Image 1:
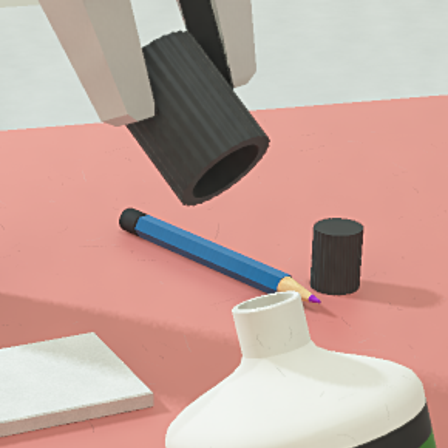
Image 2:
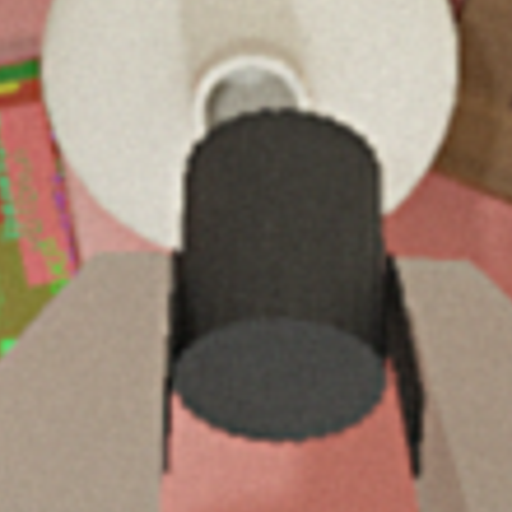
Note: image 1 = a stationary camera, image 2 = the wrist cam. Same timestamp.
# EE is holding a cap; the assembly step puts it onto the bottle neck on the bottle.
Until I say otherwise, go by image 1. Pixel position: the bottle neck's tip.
(265, 301)

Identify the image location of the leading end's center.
(225, 171)

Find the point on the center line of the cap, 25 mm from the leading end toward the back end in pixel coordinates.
(151, 70)

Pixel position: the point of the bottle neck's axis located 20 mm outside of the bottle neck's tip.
(241, 199)

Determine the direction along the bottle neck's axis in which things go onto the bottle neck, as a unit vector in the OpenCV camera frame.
[0.26, 0.93, 0.25]

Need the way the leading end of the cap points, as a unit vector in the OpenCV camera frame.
[0.55, 0.81, -0.22]

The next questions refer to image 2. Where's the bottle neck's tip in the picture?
(251, 113)

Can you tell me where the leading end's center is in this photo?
(283, 174)

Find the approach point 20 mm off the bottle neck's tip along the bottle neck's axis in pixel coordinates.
(252, 162)

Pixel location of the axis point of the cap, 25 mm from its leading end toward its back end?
(279, 378)

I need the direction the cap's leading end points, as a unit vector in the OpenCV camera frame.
[0.02, -0.73, 0.68]

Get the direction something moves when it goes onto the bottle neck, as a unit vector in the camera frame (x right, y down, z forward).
[-0.02, -0.25, 0.97]

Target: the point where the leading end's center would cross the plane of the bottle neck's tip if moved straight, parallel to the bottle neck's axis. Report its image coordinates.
(277, 109)

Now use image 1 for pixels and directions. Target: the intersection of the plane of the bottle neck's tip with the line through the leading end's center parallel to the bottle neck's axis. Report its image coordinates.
(257, 305)

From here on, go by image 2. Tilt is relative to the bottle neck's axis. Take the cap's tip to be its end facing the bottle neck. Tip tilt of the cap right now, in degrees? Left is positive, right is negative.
-2°

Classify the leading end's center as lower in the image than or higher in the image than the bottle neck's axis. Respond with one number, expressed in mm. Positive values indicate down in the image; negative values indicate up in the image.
-0.5

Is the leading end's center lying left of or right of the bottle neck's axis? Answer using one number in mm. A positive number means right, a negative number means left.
3.0

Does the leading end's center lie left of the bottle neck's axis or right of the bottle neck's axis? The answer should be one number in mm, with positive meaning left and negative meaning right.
-3.0

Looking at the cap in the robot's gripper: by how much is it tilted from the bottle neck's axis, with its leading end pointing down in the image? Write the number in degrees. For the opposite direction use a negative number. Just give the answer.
-33

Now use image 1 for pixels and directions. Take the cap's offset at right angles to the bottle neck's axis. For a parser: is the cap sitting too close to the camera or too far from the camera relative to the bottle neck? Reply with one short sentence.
It is too close to the camera.

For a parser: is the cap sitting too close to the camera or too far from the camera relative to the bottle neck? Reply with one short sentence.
It is too close to the camera.

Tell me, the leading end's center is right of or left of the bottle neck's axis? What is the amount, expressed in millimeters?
Left, 1.7 mm

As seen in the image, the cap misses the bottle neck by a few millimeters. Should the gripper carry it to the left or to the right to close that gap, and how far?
To the right, 1.7 mm
